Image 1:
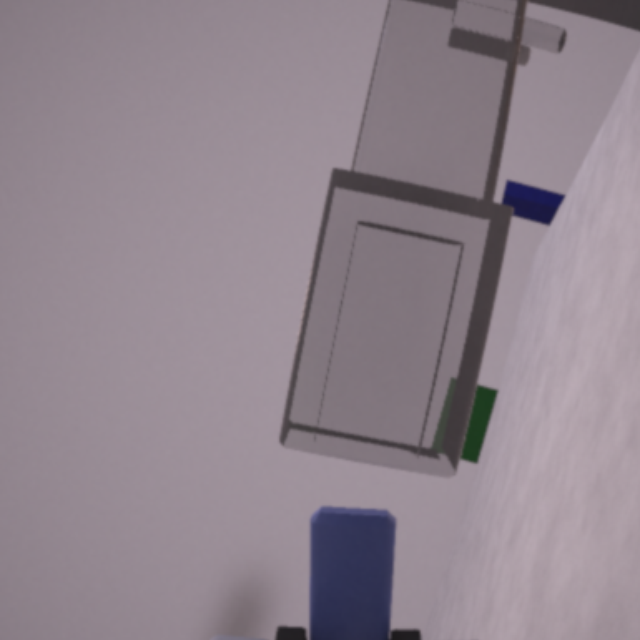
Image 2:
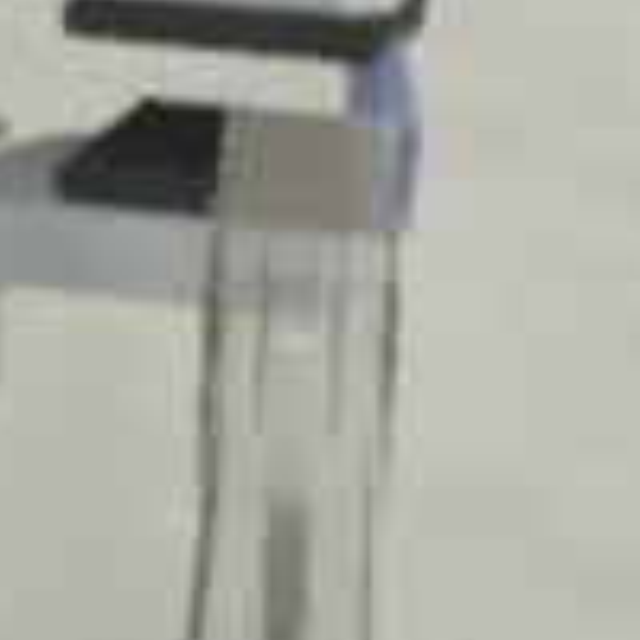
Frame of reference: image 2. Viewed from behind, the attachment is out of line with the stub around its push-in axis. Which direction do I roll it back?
Clockwise
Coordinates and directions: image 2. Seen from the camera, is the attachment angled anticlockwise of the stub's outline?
Yes
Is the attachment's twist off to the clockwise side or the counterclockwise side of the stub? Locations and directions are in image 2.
counterclockwise
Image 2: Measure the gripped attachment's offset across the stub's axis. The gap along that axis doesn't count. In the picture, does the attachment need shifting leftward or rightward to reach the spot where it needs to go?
It needs shifting rightward.
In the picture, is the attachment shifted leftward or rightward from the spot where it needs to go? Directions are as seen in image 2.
It's shifted leftward.
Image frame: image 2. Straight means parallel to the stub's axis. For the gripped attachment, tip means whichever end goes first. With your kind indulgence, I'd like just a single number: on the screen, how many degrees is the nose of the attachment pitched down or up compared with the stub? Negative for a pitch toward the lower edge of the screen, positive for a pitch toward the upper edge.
+9°
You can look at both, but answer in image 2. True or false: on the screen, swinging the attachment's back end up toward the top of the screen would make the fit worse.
False
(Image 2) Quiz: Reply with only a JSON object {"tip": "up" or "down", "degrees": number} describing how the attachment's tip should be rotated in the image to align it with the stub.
{"tip": "down", "degrees": 9}
